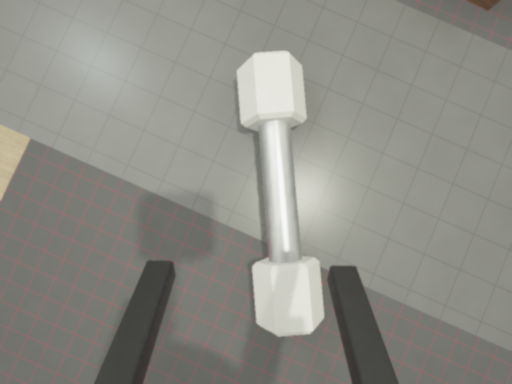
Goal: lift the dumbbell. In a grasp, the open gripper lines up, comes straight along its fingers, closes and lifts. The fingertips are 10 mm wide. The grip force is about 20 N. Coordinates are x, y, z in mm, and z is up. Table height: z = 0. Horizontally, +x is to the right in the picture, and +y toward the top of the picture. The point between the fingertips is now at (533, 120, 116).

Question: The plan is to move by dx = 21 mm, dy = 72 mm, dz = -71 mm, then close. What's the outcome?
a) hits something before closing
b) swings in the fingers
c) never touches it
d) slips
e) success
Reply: c

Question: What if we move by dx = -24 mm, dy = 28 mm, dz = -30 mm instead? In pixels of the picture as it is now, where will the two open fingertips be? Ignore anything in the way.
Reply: (144, 201) and (267, 205)

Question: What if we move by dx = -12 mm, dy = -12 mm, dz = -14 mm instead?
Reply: (156, 289) and (295, 293)
